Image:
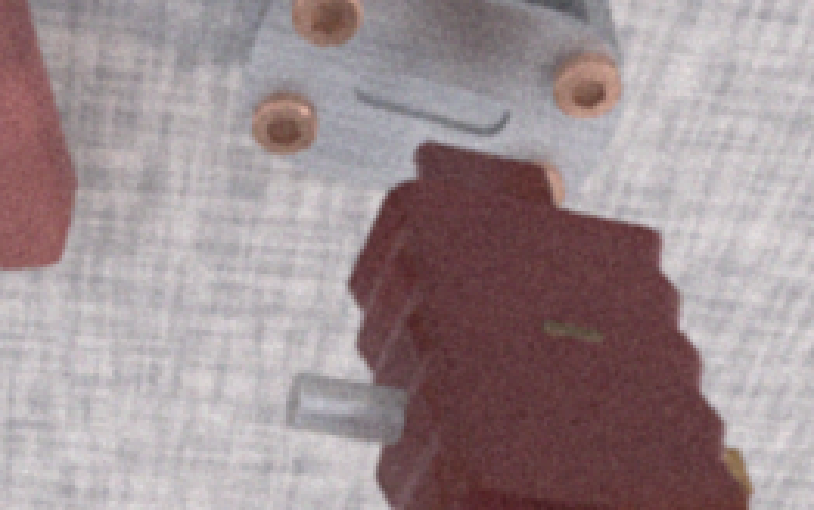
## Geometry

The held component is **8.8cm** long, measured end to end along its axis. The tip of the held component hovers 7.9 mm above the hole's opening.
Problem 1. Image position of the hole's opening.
(433, 103)

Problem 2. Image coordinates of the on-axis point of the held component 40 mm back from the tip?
(553, 470)

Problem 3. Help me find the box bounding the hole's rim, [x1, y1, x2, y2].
[356, 69, 509, 135]

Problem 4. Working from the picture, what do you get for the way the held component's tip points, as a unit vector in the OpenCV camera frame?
[-0.09, -0.73, 0.67]

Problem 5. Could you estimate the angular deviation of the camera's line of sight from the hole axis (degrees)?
35 degrees

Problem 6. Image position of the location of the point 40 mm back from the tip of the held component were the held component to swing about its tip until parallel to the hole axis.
(517, 461)

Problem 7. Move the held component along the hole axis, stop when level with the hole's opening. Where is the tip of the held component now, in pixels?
(474, 115)

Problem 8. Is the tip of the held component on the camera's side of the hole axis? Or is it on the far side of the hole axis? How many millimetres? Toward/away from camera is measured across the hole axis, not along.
far side, 2.1 mm

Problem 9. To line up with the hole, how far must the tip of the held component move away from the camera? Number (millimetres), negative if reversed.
-2.1

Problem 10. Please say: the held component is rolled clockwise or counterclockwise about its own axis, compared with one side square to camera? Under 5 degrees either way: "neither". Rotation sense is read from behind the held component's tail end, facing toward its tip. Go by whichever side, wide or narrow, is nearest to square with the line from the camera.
clockwise

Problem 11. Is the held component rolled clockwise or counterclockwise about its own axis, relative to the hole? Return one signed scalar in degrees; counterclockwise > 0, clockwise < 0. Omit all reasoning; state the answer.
0

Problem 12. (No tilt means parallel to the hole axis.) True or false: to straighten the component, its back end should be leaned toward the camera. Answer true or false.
true

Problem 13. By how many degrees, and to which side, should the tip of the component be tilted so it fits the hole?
4° to the right

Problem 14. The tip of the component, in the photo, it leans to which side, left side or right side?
left
